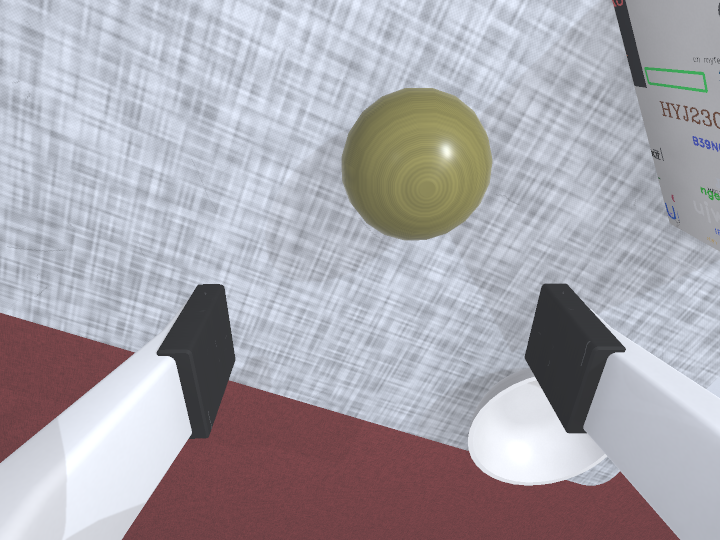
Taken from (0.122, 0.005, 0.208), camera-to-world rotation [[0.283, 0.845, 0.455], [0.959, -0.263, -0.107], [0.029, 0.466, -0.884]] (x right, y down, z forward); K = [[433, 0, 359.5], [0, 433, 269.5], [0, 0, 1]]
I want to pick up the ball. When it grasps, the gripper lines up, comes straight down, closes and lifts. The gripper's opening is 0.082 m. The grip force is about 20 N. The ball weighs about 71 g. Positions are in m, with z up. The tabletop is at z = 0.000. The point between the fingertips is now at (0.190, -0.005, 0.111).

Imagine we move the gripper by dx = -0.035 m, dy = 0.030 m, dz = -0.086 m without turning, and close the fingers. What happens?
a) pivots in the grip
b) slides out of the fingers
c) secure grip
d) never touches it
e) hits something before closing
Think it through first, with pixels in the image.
Open fingertips: (314, 111) and (517, 113)
Their height above the table: 0.026 m
Way in: clear.
The fingers overlap it by 0.034 m from their tips.
Width at the pads: 0.057 m
Once gripped, the pads press on it about 20° from head-on.
Weight: about 71 g
Center of mass: (415, 166), 0.020 m horizontally from the middle of where it's gripped
The pads can hold that.
Answer: c
